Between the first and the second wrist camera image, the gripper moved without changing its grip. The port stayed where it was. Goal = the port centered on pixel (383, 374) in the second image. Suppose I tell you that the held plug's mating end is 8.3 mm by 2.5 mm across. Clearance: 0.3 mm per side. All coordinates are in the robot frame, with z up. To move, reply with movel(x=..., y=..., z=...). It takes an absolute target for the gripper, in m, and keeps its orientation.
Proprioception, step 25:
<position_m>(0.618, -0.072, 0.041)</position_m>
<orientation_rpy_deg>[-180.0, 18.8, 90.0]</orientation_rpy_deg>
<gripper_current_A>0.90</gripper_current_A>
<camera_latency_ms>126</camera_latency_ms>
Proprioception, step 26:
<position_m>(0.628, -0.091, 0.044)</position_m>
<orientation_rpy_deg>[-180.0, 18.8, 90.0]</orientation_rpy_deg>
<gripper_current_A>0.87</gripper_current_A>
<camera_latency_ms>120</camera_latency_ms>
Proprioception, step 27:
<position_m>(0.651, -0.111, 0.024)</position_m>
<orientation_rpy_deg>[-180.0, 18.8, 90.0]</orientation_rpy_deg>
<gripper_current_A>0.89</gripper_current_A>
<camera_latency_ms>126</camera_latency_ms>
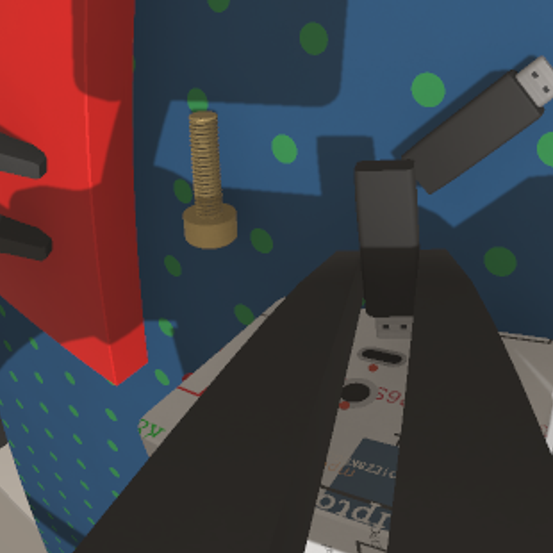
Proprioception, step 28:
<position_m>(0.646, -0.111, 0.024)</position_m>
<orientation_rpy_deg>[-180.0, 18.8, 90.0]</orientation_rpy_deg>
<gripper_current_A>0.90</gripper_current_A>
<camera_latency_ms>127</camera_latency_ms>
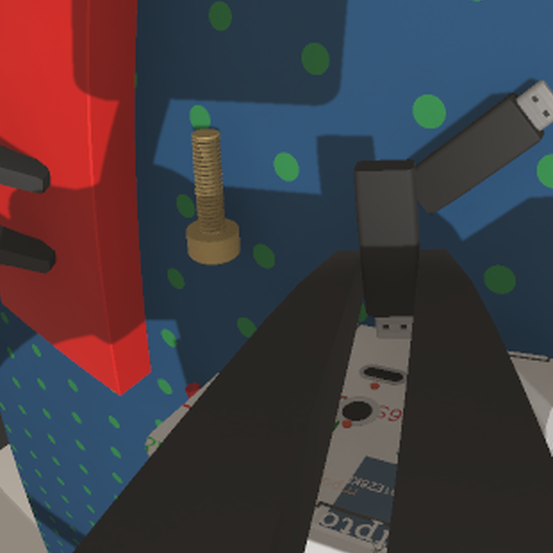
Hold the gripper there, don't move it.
movel(x=0.646, y=-0.111, z=0.024)
